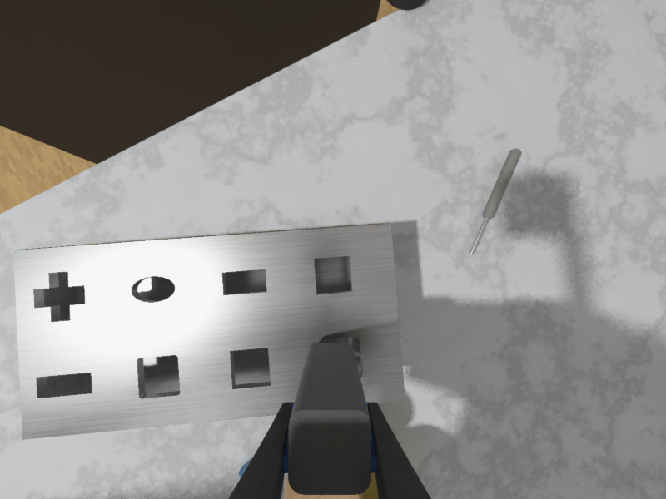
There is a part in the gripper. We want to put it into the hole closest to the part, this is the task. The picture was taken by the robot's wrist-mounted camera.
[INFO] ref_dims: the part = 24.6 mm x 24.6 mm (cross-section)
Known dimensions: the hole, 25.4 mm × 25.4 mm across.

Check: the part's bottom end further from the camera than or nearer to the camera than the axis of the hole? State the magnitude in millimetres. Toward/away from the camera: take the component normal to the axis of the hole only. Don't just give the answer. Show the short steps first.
Tip at x=330, y=366, hole at x=339, y=360
Gap along the axis ≈ 9.4 mm
Pushed straight in, it lands at x=330, y=359
Its miss has a component of 2.3 px nearer to the camera
Scale that way ≈ 1.78 px/mm
Offset = 2.3 / 1.78 = 1.3 mm
So: Nearer, 1.3 mm
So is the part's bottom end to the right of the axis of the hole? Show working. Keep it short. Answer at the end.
Tip at x=330, y=366, hole at x=339, y=360
Gap along the axis ≈ 9.4 mm
Pushed straight in, it lands at x=330, y=359
Its miss has a component of 9.1 px to the left
Scale that way ≈ 1.77 px/mm
Offset = 9.1 / 1.77 = 5.1 mm
So: No
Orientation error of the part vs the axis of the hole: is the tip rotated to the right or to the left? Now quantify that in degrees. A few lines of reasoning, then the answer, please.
Tip at x=330, y=366
50 mm back along its center line: x=330, y=432
If it were straight, that would be at x=334, y=433
The difference has a component of 4.6 px to the left
At about 3.04 px/mm, that's 4.6 / 3.04 = 1.5 mm
Its tail end leans asin(1.5 / 50) = 2° that way, so its tip points to the right
So: Right, 2°
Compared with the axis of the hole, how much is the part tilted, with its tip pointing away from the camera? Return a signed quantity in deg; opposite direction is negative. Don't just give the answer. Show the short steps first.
If it were straight, the part would be seen about 24° from end-on
It's seen about 23° from end-on
Its tail end leans 24 - 23 = 1° nearer to the camera, so its tip points further from the camera
So: 1
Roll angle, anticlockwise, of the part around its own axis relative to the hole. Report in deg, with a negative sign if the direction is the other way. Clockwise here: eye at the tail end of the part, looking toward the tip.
-5
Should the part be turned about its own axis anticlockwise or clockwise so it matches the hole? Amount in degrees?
Anticlockwise, 5°
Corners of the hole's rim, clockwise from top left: x=315, y=339, x=360, y=335, x=363, y=380, x=318, y=384
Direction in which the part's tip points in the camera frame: [0.00, 0.03, 1.00]
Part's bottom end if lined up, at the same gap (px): x=340, y=367
